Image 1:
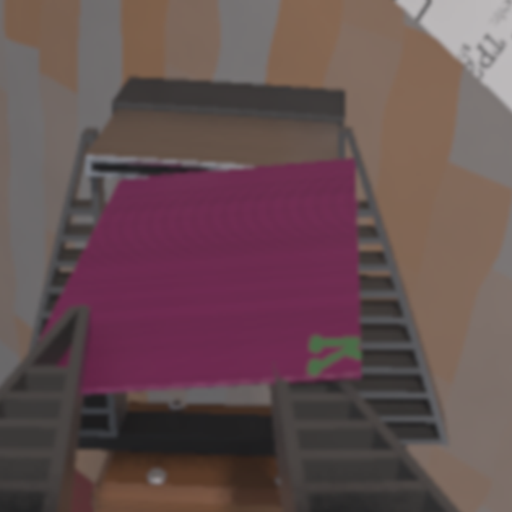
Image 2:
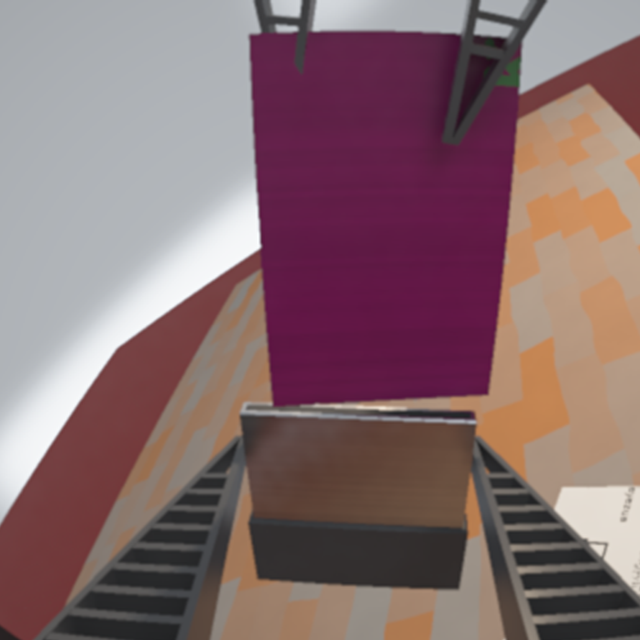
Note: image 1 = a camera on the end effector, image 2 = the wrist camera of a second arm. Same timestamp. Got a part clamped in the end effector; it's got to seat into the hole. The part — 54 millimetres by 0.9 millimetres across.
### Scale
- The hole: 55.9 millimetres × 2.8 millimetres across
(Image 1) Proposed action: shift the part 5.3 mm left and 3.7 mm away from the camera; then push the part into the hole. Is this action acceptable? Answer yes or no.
No. Roll the part 10° clockwise, as seen from its tail end. Then make that move, and push it straight in.
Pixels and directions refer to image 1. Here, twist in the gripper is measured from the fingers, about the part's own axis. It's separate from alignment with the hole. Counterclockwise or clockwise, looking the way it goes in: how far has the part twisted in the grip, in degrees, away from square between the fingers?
counterclockwise, 10 degrees
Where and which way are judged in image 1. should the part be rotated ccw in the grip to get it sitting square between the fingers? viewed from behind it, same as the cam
no
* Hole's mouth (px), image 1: x=209, y=174
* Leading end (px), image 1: x=235, y=169
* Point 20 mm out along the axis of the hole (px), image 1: x=198, y=209
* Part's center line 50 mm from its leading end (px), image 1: x=209, y=274
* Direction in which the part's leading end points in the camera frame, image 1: [0.12, -0.49, 0.87]
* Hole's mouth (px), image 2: x=357, y=411
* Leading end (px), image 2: x=382, y=400
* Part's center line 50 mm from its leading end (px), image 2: x=387, y=201
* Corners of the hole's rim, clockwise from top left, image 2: x=247, y=404, x=470, y=412, x=471, y=418, x=245, y=410
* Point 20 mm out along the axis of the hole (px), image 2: x=357, y=338
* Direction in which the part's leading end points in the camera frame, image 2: [0.00, 0.82, 0.57]
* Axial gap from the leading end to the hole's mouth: 1.9 mm
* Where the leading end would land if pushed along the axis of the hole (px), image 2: x=382, y=406
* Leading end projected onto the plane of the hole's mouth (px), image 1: x=236, y=166
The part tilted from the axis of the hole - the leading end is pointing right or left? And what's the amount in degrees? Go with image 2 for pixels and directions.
0°
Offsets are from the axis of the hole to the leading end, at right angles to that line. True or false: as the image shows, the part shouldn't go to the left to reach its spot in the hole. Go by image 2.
False
